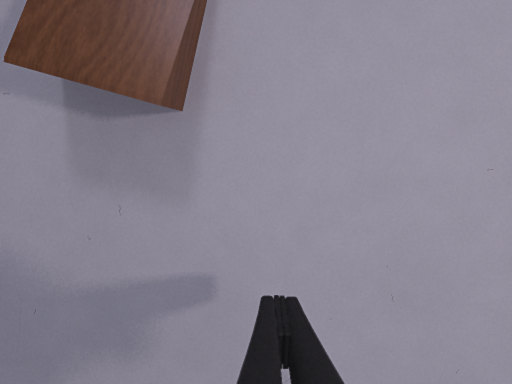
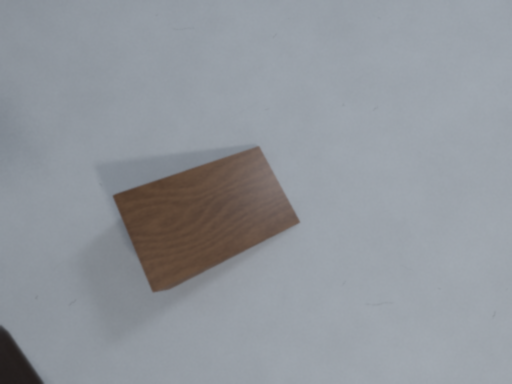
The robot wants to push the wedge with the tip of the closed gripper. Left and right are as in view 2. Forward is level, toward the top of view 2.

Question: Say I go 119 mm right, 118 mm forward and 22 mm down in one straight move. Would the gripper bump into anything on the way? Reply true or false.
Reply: false
